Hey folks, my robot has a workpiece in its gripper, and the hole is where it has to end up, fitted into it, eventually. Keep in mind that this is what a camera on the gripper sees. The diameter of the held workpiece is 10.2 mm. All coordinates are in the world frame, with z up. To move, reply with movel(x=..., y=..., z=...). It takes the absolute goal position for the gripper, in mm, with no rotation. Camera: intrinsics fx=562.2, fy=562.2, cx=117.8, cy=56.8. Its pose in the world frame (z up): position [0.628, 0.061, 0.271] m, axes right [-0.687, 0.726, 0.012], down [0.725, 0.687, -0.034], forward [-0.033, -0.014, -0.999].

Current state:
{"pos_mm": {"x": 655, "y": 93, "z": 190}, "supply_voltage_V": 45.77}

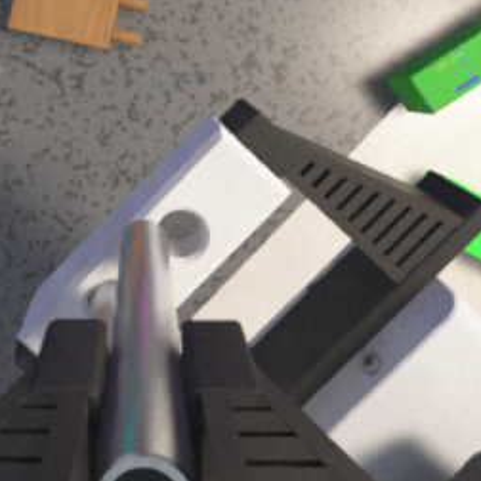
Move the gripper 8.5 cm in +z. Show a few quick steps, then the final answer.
Now at {"x": 655, "y": 93, "z": 190}
Move by {"x": 0, "y": 0, "z": 85}
x: 655 + 0 = 655
y: 93 + 0 = 93
z: 190 + 85 = 275
So: movel(x=655, y=93, z=275)
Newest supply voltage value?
45.77 V
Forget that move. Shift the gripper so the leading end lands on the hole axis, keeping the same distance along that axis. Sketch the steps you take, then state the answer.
Now at {"x": 655, "y": 93, "z": 190}
Move by {"x": -6, "y": 5, "z": 1}
x: 655 - 6 = 649
y: 93 + 5 = 98
z: 190 + 1 = 191
So: movel(x=649, y=98, z=191)
